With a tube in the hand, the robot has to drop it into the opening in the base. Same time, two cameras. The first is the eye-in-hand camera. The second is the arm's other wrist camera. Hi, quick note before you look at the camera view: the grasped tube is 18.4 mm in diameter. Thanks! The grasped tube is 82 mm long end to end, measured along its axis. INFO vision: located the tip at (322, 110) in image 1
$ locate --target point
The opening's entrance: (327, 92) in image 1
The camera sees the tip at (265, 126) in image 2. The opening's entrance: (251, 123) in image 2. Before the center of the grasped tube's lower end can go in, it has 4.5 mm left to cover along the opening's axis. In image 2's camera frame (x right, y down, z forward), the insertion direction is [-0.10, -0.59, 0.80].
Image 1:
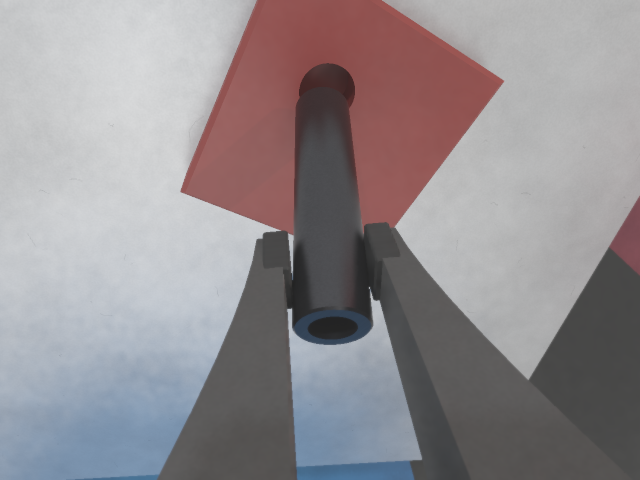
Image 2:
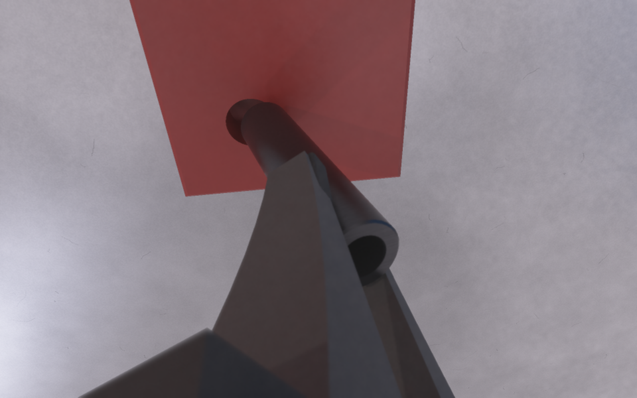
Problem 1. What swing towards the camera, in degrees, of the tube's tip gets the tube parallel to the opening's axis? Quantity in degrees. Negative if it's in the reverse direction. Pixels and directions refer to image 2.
7

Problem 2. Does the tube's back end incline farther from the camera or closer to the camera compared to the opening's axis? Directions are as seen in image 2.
Closer

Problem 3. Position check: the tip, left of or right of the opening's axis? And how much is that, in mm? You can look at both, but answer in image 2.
Right, 5.1 mm

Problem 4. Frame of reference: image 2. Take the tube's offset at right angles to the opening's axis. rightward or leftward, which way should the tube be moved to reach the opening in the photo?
leftward

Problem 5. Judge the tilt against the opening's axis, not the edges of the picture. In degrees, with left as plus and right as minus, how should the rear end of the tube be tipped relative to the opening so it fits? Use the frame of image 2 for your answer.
+15°

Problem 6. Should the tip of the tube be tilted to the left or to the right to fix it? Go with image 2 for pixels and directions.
The tip should be tilted to the right.

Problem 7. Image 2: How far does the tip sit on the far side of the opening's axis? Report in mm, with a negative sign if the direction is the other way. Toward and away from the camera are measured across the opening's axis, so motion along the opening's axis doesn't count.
-1.1

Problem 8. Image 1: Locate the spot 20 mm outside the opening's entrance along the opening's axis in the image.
(334, 113)

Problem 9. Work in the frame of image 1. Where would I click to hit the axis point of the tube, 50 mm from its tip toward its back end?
(327, 221)

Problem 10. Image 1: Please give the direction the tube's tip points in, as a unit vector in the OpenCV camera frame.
[-0.03, -0.78, 0.62]

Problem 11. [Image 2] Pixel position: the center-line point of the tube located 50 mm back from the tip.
(312, 188)

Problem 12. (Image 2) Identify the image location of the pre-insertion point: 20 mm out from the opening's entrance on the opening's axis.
(250, 148)

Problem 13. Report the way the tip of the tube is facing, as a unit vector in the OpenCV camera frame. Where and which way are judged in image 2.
[-0.36, -0.48, 0.80]

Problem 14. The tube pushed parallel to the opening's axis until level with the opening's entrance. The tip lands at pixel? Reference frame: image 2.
(265, 121)

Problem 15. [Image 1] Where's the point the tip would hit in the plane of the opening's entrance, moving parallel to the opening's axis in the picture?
(320, 106)

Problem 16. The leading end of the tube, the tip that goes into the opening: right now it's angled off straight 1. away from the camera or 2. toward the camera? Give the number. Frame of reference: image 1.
2
